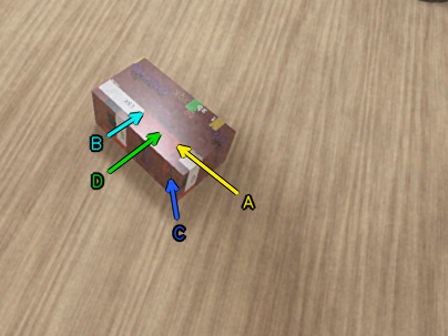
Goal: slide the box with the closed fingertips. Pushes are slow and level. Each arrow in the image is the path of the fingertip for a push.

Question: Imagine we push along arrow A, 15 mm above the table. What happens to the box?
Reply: It slides along with almost no turn.
